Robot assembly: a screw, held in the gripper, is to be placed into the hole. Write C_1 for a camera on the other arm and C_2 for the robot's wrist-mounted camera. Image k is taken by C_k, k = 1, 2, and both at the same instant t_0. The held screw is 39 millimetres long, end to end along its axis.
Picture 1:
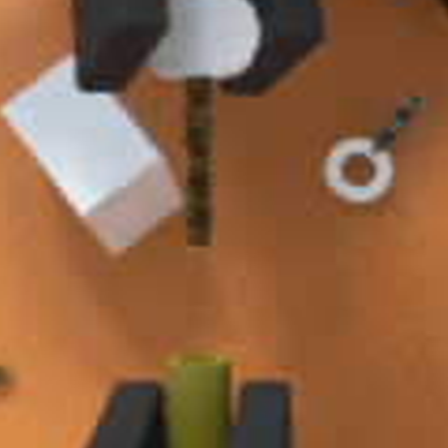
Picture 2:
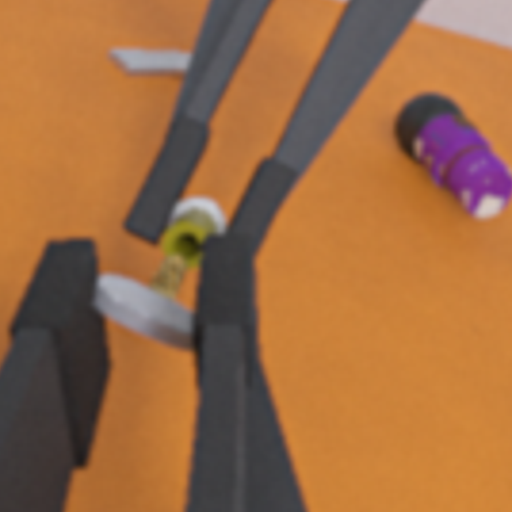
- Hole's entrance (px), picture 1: (198, 359)
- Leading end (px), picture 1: (200, 250)
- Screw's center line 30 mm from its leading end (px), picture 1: (197, 51)
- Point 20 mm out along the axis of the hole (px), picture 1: (196, 226)
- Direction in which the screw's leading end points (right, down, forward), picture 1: [0.01, 0.99, 0.12]
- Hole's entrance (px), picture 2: (186, 246)
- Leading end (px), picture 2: (173, 267)
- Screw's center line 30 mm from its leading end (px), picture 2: (153, 309)
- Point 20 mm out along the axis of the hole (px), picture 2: (175, 267)
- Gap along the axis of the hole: 16.4 mm
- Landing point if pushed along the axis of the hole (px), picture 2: (182, 250)
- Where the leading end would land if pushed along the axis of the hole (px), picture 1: (201, 358)
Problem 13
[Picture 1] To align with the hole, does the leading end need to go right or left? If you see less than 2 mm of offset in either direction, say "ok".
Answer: ok
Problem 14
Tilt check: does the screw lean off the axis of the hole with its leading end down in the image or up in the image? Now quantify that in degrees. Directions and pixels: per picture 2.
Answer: 0°
